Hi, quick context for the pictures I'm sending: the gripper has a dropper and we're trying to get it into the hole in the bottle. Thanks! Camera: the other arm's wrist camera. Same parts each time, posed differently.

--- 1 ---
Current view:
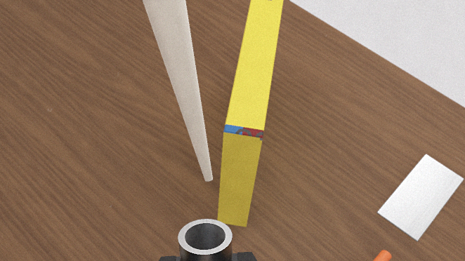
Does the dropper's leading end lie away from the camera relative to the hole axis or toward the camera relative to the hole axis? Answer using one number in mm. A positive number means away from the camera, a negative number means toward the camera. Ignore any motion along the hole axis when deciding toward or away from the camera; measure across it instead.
3.4
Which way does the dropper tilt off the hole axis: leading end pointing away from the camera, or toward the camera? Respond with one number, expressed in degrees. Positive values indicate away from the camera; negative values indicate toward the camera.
-13
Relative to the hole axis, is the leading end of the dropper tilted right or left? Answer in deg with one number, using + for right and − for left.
11
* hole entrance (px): (205, 236)

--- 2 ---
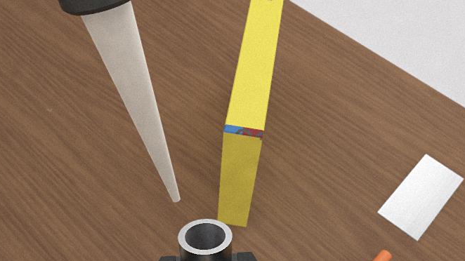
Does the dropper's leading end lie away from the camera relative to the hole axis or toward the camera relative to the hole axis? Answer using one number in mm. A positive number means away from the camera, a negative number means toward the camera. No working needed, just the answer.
2.5
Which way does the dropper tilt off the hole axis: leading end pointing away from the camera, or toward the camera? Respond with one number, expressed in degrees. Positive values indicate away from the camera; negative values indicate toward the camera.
1
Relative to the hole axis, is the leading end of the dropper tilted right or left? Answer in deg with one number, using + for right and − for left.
12
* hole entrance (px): (205, 236)

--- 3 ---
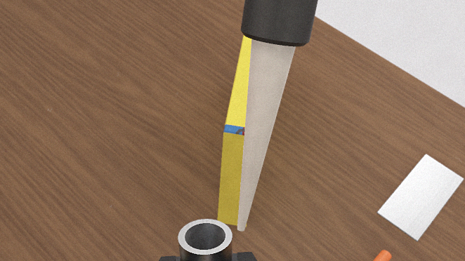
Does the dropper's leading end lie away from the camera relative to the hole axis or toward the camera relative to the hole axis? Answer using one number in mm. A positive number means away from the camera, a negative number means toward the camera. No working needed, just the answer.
2.1
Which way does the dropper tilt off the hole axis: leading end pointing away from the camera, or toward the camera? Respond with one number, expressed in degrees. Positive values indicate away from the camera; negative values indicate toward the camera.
-10
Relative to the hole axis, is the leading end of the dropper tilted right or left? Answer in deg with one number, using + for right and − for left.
-9
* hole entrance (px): (205, 236)

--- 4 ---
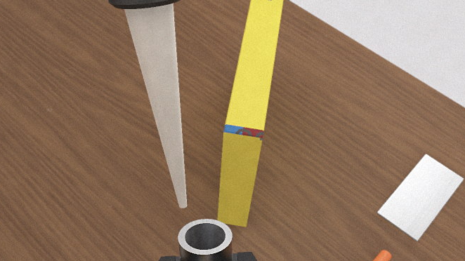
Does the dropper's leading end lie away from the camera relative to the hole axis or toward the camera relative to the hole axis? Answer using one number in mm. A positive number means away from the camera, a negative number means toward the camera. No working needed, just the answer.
2.9
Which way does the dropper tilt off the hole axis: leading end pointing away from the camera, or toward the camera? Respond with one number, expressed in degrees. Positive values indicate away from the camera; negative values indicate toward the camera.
-5
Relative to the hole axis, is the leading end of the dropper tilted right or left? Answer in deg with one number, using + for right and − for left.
4
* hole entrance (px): (205, 236)

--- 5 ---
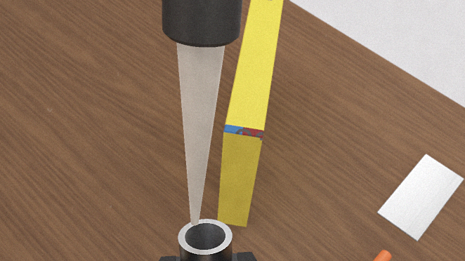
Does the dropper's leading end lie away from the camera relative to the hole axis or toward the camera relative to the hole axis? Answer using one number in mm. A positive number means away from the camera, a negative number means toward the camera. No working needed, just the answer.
2.0
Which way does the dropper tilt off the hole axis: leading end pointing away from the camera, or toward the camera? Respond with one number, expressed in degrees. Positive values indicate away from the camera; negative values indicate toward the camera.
1
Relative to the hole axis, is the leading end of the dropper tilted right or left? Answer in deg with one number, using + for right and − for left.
-5
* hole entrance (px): (205, 236)

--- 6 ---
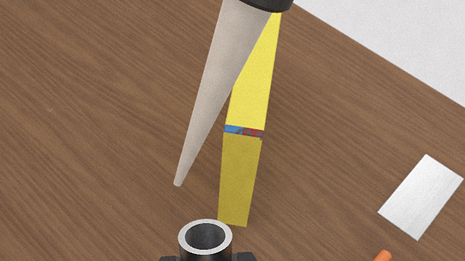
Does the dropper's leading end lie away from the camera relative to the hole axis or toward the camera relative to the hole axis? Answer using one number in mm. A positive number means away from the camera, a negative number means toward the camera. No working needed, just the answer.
5.2
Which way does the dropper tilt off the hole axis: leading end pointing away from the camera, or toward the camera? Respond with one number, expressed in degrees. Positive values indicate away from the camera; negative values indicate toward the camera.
6
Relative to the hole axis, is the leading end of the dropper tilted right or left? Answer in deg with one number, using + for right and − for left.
-21
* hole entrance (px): (205, 236)

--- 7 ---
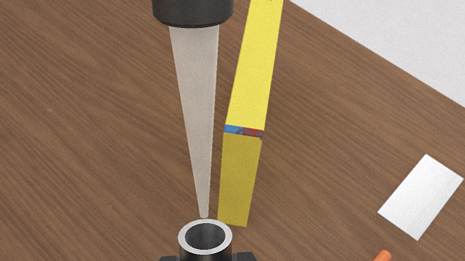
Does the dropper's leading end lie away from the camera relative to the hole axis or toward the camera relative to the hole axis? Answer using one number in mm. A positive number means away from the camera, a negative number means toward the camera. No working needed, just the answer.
0.0
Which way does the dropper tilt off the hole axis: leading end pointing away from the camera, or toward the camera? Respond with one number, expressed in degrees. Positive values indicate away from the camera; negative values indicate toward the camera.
0
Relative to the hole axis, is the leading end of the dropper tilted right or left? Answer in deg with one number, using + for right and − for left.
0
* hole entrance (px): (205, 236)

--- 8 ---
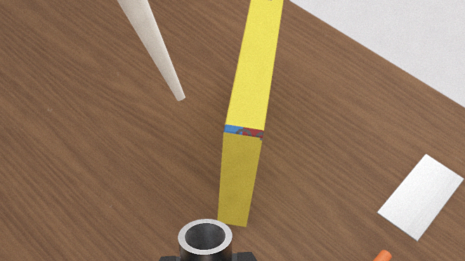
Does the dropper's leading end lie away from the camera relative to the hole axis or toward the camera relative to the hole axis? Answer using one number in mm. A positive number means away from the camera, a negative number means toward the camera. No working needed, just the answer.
9.8
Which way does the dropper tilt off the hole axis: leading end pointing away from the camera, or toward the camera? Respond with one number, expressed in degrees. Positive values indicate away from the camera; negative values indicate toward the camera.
-12
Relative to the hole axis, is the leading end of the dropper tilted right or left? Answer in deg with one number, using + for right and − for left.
22
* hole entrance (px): (205, 236)
